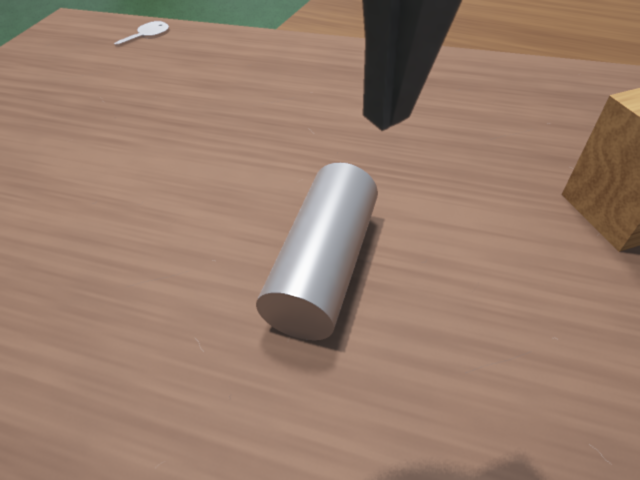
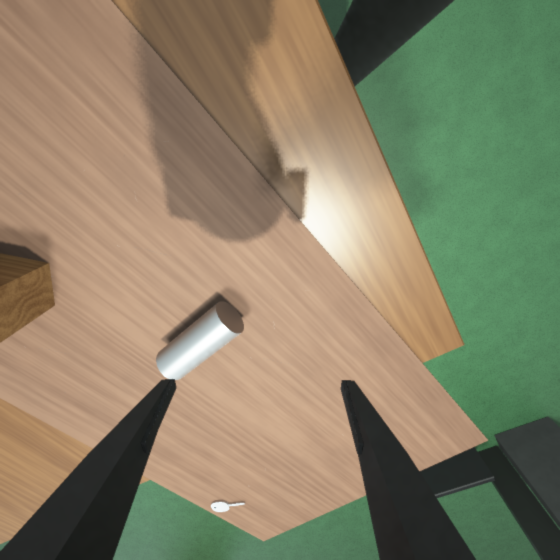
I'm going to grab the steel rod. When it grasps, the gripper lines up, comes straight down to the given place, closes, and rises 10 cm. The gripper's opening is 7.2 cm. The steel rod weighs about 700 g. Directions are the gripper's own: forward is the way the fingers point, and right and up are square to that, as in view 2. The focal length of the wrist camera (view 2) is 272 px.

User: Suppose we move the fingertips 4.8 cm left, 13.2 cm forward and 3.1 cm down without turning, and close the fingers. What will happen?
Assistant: The fingers miss it, and close on air.
